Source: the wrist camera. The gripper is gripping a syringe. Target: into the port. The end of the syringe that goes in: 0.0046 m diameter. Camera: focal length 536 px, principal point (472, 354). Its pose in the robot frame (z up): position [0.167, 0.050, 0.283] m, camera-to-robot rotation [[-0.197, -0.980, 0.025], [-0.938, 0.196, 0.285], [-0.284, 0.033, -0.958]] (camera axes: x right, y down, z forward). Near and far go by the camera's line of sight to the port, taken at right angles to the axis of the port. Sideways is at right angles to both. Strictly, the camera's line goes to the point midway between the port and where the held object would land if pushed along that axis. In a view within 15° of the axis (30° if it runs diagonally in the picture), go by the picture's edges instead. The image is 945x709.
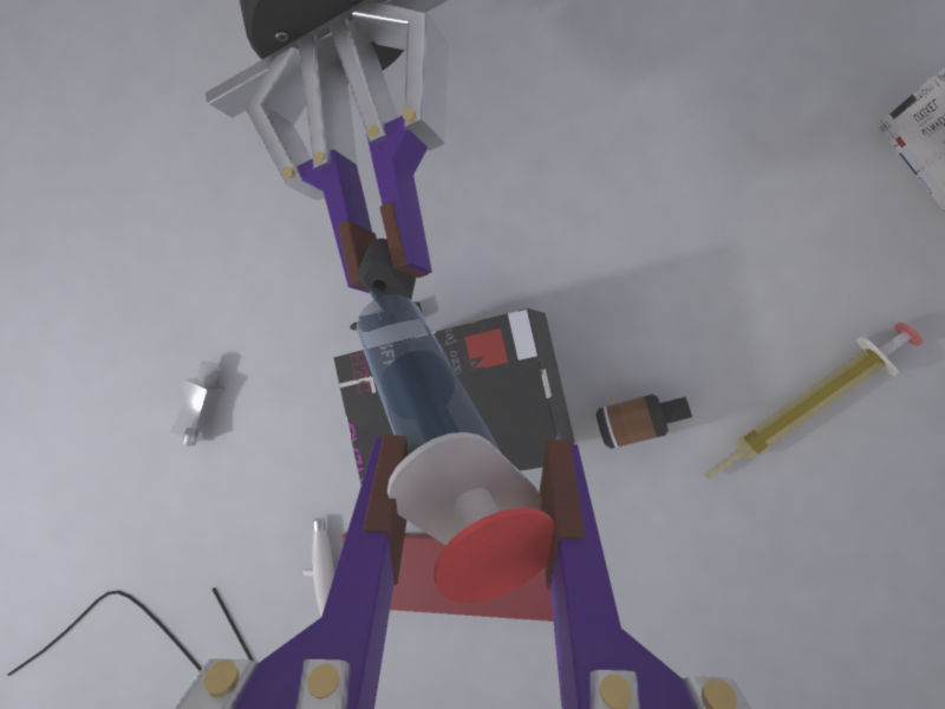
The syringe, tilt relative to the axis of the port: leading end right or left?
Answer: Left

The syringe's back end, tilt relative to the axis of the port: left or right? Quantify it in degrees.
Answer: 20° right

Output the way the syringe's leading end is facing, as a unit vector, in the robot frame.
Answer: [0.62, 0.44, -0.65]

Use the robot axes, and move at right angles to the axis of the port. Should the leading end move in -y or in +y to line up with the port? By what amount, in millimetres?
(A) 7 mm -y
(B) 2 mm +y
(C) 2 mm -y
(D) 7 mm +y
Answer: C

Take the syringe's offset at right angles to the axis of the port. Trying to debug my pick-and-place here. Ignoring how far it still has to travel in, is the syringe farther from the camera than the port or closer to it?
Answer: Farther

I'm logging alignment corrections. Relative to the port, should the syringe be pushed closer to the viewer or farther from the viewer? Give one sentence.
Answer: It should be pushed closer to the viewer.

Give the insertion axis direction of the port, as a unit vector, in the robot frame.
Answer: [0.58, 0.11, -0.81]

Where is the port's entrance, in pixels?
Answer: (379, 285)

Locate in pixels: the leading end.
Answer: (374, 292)

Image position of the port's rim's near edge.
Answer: (381, 280)

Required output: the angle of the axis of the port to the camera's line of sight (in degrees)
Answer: 29

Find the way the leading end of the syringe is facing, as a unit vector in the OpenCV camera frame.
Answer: [-0.35, -0.54, 0.76]

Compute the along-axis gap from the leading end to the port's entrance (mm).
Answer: 1

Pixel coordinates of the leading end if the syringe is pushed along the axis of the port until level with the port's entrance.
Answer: (375, 291)
